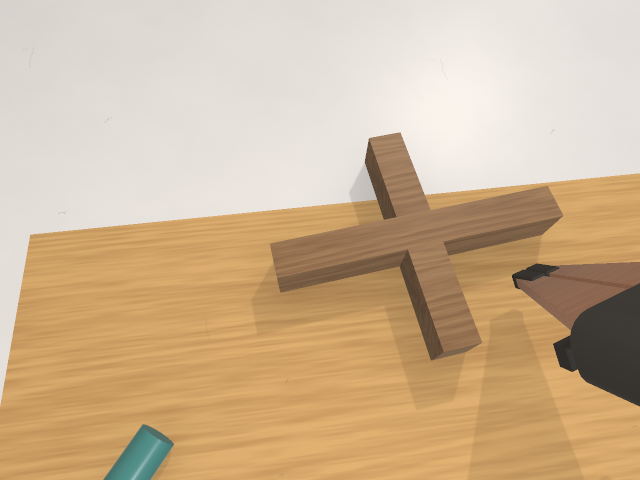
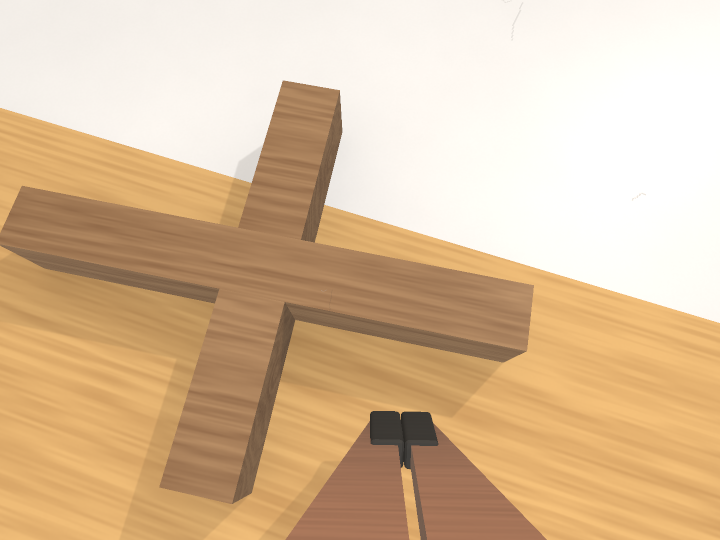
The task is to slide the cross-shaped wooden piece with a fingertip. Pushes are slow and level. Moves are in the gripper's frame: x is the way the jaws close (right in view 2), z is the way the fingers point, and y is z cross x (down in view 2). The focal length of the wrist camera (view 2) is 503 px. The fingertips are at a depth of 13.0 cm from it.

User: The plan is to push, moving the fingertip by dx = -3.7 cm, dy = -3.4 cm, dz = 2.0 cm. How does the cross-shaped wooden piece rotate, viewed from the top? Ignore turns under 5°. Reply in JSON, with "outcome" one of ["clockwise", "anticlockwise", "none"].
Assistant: {"outcome": "none"}

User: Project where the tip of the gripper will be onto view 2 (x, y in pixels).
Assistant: (267, 274)

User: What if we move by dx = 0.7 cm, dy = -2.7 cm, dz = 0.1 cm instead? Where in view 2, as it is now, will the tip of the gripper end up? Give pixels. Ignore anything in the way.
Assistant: (432, 323)
